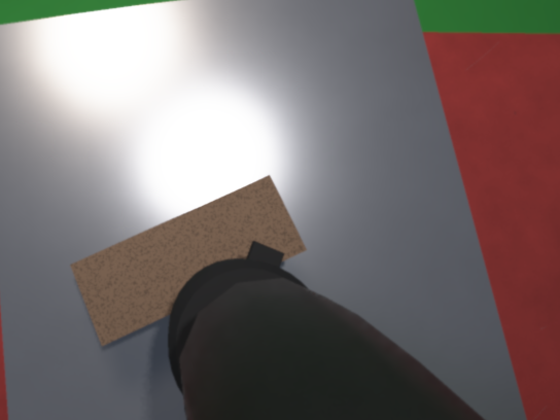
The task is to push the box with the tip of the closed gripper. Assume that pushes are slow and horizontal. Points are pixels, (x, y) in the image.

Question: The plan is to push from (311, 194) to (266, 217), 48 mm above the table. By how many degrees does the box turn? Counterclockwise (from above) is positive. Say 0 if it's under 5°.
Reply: 0
